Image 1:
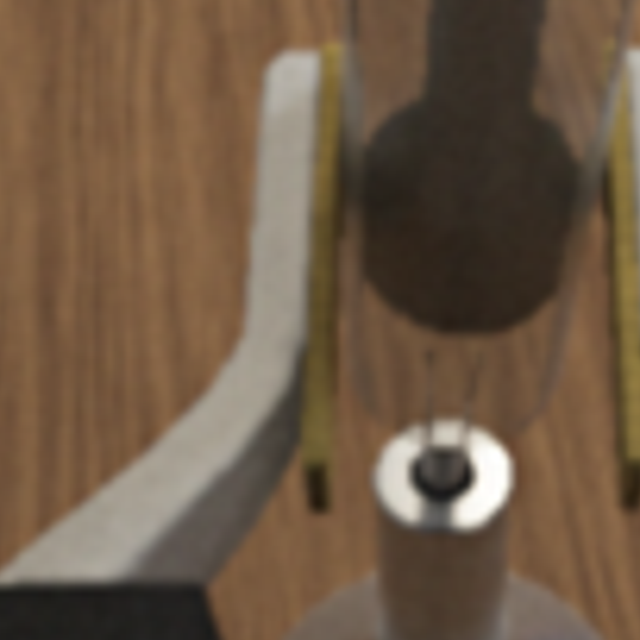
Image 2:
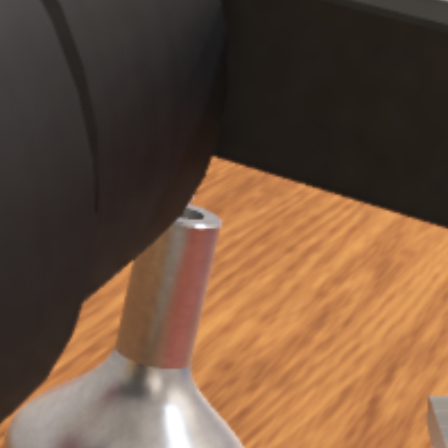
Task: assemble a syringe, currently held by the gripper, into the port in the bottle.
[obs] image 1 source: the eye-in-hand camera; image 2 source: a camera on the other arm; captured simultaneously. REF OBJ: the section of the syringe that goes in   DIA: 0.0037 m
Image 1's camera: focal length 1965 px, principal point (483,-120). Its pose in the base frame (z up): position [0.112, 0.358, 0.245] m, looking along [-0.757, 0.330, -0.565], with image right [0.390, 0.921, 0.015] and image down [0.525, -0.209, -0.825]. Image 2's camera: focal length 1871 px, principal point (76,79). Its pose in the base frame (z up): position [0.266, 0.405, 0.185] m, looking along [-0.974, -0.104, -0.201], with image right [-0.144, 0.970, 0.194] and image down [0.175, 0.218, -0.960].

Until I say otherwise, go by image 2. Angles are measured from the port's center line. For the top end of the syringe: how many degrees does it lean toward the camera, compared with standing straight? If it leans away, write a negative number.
+17°
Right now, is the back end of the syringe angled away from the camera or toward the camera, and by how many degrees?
Toward the camera, 17 degrees
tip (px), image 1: (443,469)
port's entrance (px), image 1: (443,473)
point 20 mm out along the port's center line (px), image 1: (443,293)
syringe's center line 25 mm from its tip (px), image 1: (456,330)
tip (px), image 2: (182,200)
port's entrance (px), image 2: (183,212)
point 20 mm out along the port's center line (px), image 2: (214,71)
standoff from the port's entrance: 1.9 mm
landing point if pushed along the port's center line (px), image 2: (179,213)
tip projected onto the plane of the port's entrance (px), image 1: (443,485)
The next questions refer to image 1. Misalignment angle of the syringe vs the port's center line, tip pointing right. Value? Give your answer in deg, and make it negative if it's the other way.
-2
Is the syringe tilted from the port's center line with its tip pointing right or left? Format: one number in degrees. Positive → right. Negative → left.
-2
